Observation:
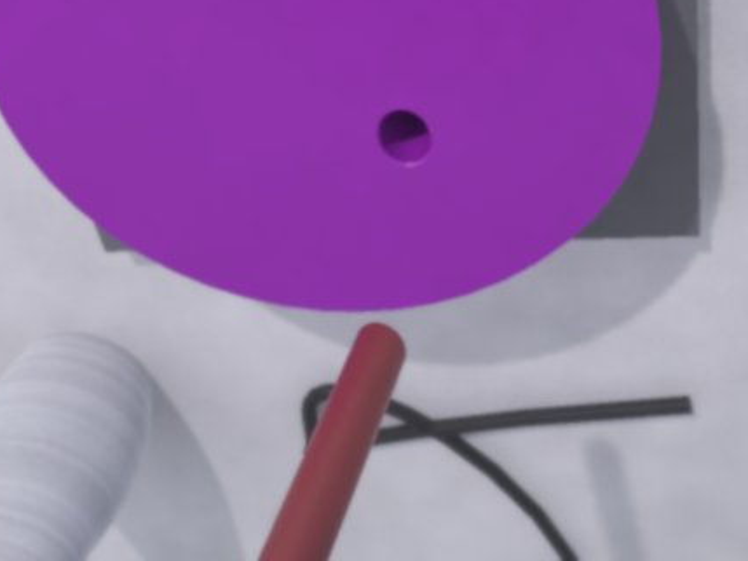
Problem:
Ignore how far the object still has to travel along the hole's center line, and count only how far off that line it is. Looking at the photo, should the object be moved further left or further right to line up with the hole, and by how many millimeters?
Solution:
Further left, 1.1 mm
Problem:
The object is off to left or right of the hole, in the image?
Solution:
Right
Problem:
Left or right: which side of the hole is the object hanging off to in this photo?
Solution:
right
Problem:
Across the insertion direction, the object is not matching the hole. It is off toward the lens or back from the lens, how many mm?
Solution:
Back from the lens, 4.8 mm.
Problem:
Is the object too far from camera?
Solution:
Yes
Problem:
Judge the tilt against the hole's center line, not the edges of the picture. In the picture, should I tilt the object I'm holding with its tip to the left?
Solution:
Yes
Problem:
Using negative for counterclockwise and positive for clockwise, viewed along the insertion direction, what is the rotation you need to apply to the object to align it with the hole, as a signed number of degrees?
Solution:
-12°
